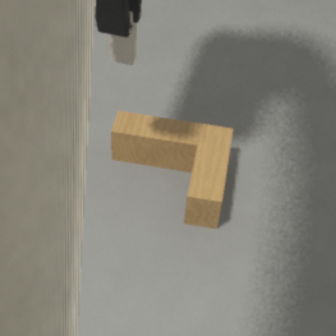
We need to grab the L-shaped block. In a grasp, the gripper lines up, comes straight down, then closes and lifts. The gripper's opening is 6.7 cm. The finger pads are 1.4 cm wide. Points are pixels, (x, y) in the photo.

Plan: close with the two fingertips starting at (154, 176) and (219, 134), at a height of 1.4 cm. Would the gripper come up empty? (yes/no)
no
